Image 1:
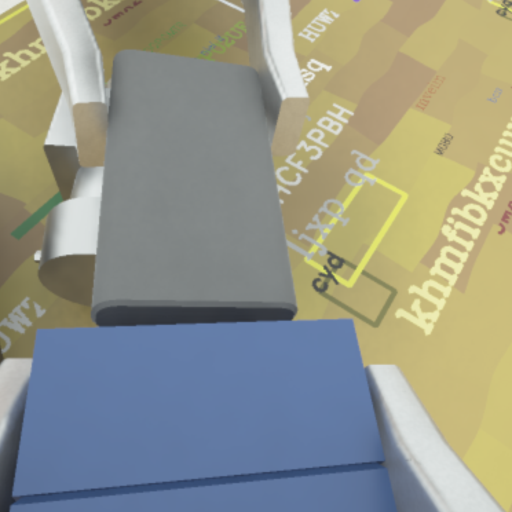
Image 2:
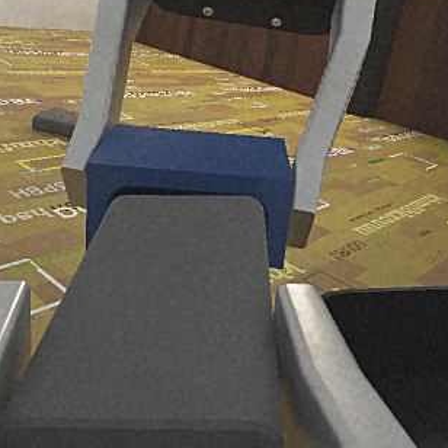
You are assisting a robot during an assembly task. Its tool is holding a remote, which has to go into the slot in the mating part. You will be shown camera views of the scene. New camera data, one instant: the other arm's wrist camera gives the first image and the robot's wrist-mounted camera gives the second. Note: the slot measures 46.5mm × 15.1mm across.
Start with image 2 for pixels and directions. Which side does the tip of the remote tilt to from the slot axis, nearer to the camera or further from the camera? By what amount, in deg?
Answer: 0.0°
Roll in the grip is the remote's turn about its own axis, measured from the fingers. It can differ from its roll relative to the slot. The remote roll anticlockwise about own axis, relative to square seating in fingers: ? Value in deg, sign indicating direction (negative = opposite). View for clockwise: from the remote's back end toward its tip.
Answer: 4.7
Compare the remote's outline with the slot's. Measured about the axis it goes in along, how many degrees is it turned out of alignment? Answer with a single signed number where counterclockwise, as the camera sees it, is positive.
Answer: +4.9 degrees
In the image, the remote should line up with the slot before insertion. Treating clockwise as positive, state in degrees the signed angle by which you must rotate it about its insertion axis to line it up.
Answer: +4.9°
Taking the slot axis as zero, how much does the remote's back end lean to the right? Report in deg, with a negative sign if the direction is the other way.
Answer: 0.0
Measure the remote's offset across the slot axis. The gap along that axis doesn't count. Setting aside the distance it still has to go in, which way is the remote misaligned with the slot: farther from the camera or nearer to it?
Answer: Nearer
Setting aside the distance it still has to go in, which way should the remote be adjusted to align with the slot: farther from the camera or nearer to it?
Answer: Farther
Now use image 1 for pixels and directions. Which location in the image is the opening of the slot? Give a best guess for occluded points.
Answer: (198, 354)
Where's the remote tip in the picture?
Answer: (198, 319)
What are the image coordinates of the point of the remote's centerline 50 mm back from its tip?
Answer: (191, 150)
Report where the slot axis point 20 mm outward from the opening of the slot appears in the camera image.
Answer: (195, 273)
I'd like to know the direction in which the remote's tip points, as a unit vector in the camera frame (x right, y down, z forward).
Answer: [0.13, 0.78, -0.61]
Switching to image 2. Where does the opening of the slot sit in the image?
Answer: (187, 217)
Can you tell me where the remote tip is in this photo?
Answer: (186, 215)
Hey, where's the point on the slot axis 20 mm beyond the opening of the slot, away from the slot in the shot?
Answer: (180, 250)
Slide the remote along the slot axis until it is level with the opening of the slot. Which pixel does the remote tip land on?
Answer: (188, 205)
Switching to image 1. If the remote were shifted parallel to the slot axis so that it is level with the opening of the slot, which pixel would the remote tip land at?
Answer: (200, 346)
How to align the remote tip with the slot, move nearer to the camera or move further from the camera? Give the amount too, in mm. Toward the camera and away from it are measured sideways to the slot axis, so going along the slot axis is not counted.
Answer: Further, 3.8 mm
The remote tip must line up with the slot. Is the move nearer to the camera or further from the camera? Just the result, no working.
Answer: Further
